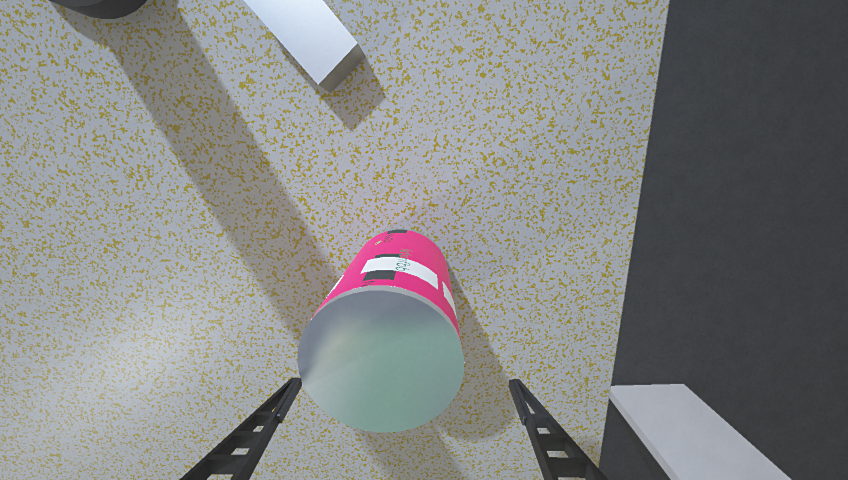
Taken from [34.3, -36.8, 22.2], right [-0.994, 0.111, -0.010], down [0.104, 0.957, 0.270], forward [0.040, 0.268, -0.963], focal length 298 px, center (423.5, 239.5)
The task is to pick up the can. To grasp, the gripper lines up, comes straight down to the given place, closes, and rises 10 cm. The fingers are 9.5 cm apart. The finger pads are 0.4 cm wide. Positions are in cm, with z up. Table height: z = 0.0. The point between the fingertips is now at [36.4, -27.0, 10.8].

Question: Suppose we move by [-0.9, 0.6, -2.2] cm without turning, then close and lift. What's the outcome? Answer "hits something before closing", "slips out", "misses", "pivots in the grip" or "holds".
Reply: hits something before closing
